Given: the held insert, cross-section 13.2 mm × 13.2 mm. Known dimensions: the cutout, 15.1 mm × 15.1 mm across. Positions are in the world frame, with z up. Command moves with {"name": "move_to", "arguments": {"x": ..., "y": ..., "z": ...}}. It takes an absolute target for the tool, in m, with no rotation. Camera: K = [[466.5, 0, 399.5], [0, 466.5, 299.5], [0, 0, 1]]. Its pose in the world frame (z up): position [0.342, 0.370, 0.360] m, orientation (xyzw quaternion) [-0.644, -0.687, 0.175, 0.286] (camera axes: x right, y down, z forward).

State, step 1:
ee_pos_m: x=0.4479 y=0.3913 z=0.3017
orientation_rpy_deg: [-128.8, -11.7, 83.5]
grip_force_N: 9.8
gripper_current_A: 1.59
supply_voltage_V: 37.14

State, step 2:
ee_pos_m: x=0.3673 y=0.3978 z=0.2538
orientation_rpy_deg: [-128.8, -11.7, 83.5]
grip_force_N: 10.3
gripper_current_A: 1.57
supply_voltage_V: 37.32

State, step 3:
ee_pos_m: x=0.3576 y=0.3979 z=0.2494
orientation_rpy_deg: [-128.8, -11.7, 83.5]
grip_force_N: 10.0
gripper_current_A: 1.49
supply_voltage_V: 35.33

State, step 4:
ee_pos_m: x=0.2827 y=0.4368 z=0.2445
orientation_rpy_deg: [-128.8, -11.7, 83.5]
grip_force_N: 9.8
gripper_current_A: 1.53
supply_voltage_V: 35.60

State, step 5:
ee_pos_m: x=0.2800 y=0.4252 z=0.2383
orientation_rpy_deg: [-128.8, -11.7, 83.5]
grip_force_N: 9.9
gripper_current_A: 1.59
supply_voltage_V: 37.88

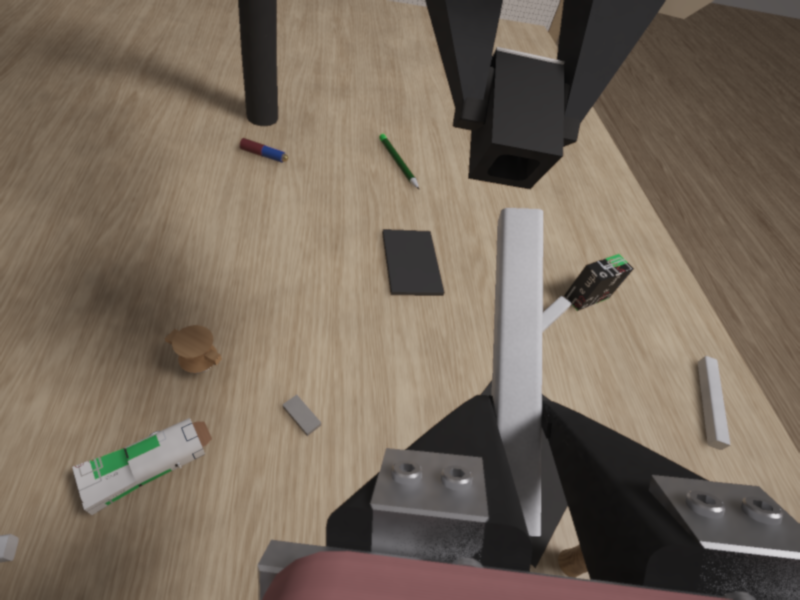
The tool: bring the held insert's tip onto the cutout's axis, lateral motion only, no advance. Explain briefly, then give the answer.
Now at x=0.2800 y=0.4252 z=0.2383
Move by x=-0.0016 y=-0.0015 z=-0.0034
x: 0.2800 - 0.0016 = 0.2784
y: 0.4252 - 0.0015 = 0.4237
z: 0.2383 - 0.0034 = 0.2349
Answer: {"name": "move_to", "arguments": {"x": 0.2784, "y": 0.4237, "z": 0.2349}}
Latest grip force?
9.9 N
